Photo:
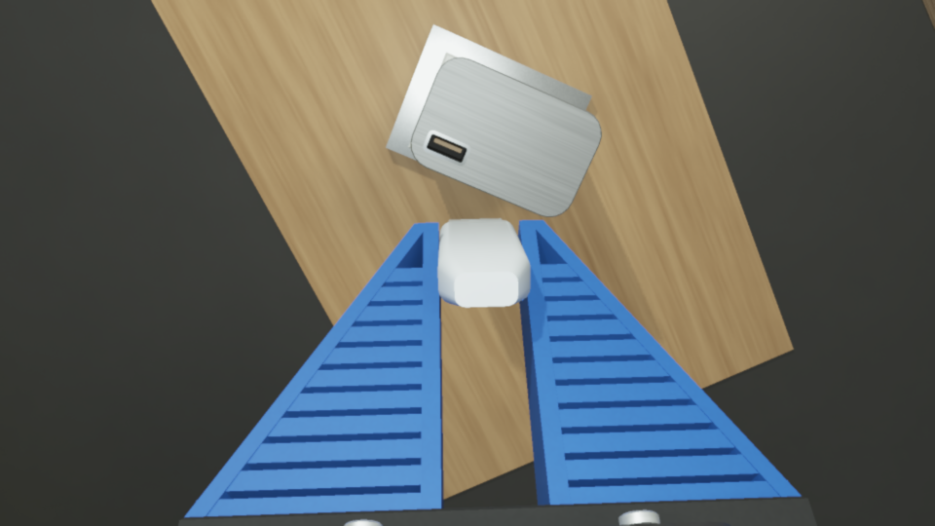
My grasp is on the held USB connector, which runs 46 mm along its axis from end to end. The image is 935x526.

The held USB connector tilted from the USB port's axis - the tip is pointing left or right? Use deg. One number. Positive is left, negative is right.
0

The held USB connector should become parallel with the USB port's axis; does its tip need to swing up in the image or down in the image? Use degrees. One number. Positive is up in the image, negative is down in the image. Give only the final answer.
0

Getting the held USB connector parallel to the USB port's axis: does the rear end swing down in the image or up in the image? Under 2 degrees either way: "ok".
ok

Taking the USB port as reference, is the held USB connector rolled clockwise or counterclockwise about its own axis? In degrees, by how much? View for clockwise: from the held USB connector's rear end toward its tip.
Counterclockwise, 24 degrees

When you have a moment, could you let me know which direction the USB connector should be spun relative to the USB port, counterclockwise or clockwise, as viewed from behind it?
Clockwise

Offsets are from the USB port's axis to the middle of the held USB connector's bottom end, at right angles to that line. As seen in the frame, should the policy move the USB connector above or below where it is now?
Above

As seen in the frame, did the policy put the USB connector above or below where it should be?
Below

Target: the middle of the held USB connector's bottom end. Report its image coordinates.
(475, 228)

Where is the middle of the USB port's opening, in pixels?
(446, 148)

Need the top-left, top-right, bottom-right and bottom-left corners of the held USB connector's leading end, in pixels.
(448, 219), (501, 218), (501, 237), (448, 239)

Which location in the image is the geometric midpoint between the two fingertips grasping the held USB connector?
(478, 242)

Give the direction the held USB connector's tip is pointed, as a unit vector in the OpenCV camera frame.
[-0.03, -0.26, 0.97]

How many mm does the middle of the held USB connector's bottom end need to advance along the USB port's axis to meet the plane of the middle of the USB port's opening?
Hard to tell from nearly end-on: about 68 to 92 mm. A side view would help.

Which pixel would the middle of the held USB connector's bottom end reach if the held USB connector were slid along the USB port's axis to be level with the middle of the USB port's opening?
(466, 181)

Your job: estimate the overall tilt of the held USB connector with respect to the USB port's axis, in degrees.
0 degrees
